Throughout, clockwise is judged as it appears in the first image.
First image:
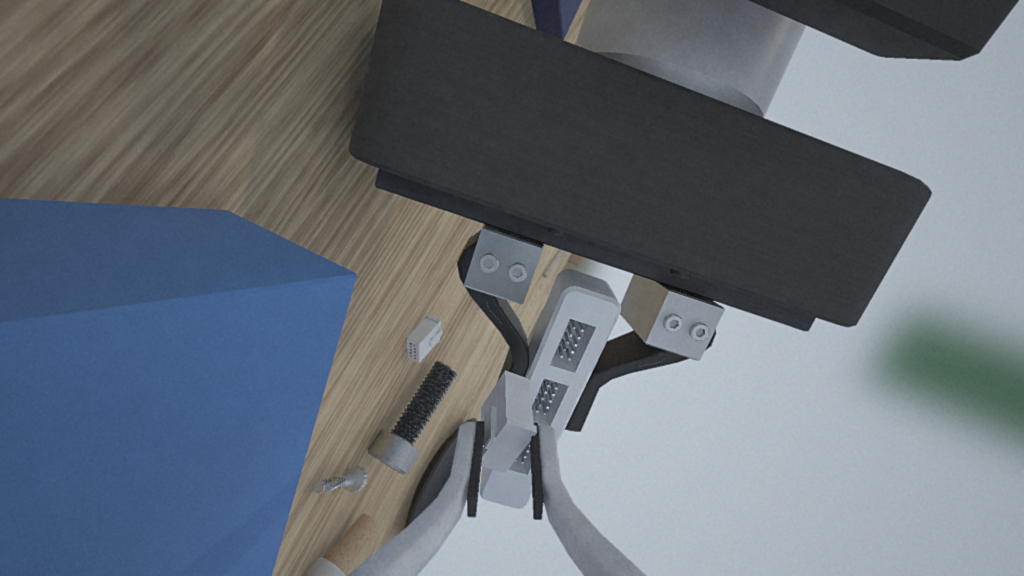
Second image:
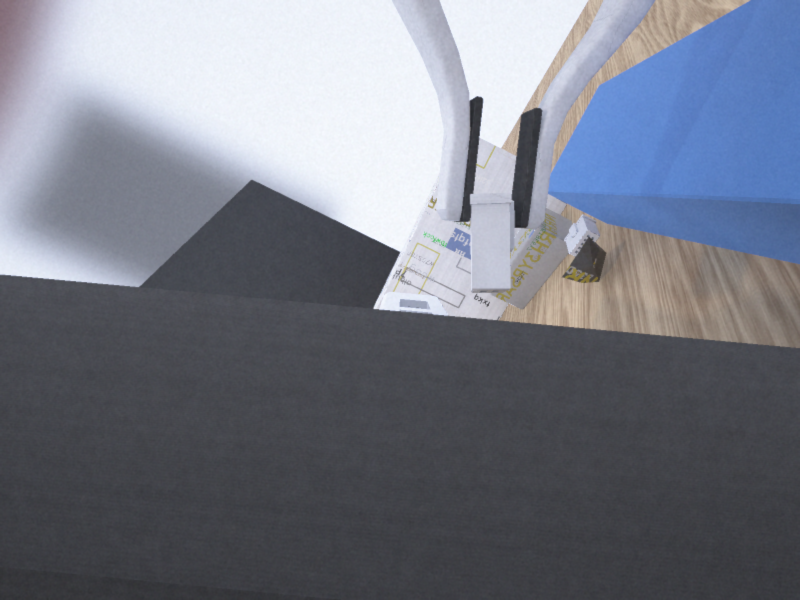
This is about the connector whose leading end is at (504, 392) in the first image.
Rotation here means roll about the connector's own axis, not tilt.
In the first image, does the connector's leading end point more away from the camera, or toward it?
Away

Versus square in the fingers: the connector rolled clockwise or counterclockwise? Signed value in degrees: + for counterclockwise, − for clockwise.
-25.4

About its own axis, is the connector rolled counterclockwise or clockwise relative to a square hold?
Clockwise
